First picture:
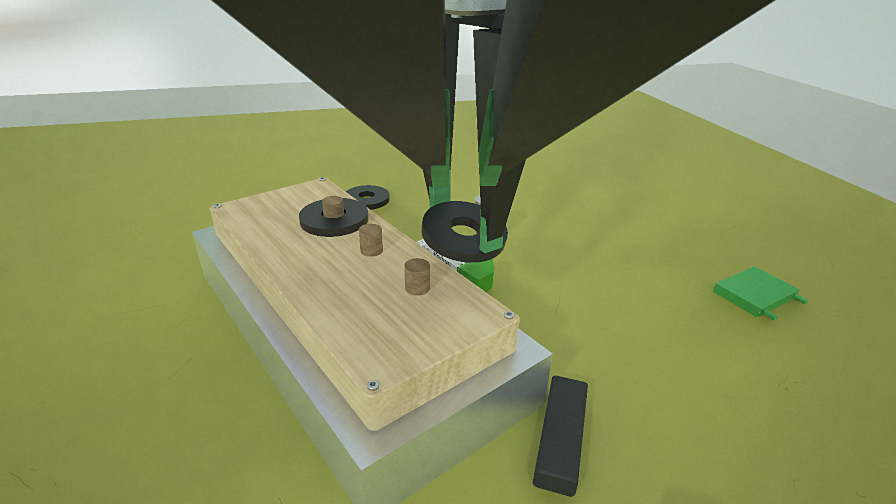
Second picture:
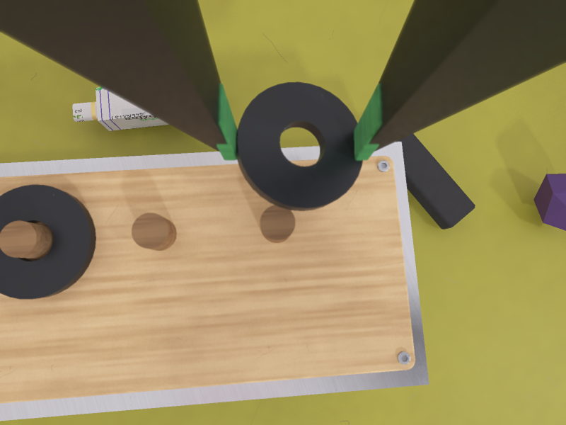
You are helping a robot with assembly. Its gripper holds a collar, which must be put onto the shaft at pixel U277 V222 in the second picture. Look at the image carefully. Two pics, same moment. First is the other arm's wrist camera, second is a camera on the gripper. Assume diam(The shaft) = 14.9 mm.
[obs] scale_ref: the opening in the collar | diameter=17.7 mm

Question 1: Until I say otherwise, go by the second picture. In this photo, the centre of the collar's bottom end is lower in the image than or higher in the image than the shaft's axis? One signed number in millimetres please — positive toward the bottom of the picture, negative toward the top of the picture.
-26.9
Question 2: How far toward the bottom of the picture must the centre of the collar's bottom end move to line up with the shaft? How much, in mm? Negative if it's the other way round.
26.9
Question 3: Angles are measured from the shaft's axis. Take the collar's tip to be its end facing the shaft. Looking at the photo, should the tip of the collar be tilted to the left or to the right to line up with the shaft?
To the right.
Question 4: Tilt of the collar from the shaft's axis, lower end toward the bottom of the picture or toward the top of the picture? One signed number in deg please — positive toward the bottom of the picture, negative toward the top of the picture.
1
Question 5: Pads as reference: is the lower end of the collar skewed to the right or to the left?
left
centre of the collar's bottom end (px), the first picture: (463, 234)
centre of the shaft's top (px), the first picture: (417, 265)
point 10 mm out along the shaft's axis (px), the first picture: (416, 250)
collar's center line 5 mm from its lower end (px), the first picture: (465, 227)
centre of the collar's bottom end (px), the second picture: (298, 148)
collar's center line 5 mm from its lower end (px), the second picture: (301, 144)
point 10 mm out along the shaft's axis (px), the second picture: (278, 219)
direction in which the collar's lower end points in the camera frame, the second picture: [-0.23, 0.17, 0.96]
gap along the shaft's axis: 15.7 mm
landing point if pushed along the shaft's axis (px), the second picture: (295, 159)
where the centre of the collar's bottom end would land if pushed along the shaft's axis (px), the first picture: (462, 257)
